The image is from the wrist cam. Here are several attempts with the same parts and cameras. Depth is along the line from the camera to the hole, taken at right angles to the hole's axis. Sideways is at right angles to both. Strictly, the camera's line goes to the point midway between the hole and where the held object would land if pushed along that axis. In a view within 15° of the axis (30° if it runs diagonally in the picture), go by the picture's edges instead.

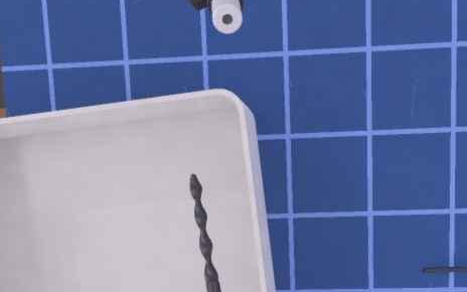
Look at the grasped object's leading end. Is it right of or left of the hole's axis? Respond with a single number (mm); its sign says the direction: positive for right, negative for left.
-11.9
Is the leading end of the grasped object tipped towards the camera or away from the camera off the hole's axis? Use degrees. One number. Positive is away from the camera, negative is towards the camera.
-18.4
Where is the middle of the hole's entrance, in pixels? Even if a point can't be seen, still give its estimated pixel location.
(227, 19)
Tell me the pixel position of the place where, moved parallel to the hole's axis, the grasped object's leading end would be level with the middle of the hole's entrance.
(193, 67)

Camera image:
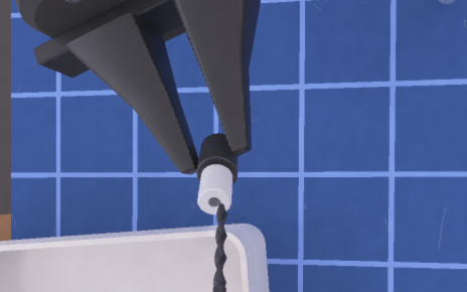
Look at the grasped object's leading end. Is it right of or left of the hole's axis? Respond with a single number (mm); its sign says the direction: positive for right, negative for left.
2.3
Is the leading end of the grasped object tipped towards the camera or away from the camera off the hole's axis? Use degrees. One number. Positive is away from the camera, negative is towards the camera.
-2.5
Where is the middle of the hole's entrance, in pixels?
(214, 202)
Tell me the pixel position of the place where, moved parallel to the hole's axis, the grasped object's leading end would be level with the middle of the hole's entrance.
(222, 201)

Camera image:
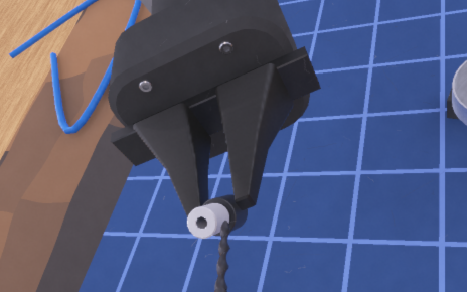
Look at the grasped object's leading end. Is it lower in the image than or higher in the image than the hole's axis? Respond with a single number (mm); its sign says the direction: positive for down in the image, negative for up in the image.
3.0
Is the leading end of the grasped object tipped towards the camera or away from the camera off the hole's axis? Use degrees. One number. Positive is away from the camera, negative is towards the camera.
3.6
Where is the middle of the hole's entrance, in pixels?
(201, 222)
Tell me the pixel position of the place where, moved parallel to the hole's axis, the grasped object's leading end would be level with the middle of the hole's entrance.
(229, 223)

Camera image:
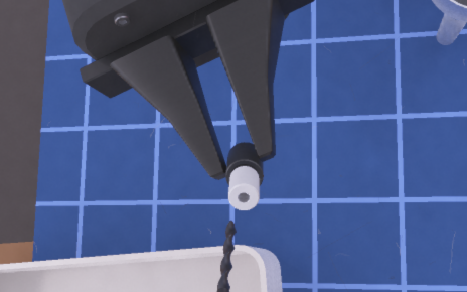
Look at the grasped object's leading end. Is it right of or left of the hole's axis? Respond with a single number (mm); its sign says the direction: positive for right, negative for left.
-3.0
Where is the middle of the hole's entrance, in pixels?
(243, 198)
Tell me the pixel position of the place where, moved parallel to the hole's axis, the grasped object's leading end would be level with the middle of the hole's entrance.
(233, 203)
